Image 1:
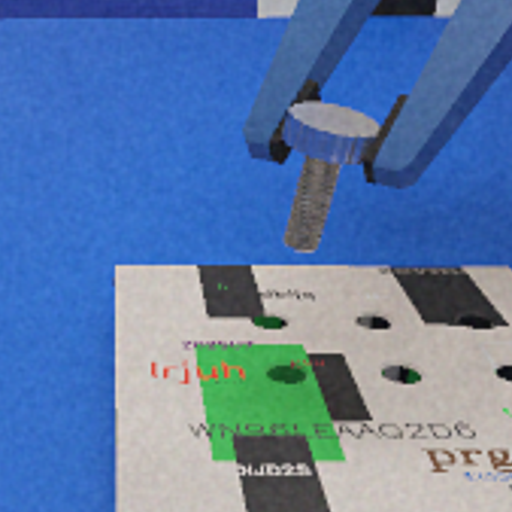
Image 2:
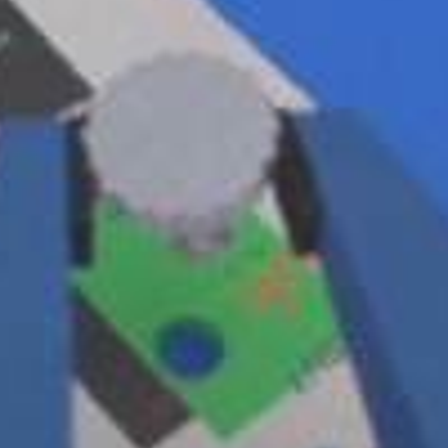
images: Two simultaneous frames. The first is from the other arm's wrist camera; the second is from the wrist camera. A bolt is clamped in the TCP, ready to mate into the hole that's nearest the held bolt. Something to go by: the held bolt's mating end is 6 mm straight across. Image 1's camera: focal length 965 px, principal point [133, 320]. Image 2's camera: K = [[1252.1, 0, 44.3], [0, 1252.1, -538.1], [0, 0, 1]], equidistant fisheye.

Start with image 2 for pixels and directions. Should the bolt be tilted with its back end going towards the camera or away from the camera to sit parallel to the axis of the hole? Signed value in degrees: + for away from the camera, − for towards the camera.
4

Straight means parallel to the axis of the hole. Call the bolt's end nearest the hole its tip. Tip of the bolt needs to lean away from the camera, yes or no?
No

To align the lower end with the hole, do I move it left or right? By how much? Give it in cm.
0.22 cm right

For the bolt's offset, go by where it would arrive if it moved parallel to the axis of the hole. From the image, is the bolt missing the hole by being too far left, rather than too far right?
Yes

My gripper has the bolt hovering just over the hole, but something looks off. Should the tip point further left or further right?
Further left.

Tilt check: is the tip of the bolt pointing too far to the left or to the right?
right

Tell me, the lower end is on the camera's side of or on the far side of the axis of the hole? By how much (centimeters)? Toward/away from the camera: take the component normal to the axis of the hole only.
0.22 cm to the far side

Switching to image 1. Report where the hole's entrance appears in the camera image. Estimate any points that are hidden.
[286, 371]

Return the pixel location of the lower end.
[300, 244]

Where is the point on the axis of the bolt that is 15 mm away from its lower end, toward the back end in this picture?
[323, 159]

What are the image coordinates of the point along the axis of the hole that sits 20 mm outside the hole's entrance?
[297, 268]

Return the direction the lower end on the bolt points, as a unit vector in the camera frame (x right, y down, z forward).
[-0.15, 0.84, 0.52]

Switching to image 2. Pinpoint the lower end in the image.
[200, 233]

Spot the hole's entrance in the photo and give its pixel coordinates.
[191, 346]

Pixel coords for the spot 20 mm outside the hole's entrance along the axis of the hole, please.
[212, 282]

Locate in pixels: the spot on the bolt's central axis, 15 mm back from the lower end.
[187, 166]

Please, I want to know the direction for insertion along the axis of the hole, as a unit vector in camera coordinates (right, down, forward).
[0.00, 0.85, 0.53]

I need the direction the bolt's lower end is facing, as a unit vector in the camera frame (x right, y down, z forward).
[0.17, 0.83, 0.53]

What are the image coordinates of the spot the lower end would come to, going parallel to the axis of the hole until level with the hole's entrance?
[175, 323]

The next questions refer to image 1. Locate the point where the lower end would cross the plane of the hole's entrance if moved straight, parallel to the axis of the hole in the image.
[286, 380]
